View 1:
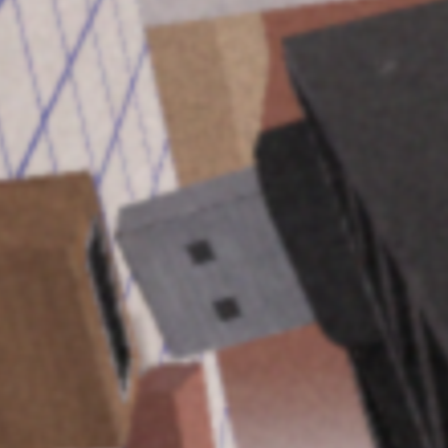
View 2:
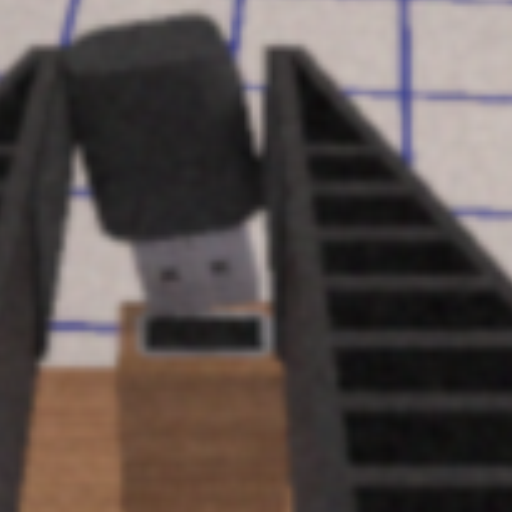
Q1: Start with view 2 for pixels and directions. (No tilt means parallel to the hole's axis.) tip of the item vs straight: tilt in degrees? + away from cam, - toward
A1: -3°
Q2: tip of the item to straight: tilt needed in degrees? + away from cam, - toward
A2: +3°
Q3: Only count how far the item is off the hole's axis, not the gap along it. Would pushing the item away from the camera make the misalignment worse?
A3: Yes
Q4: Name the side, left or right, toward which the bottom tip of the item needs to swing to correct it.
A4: left
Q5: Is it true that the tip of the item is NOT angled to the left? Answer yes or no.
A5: yes
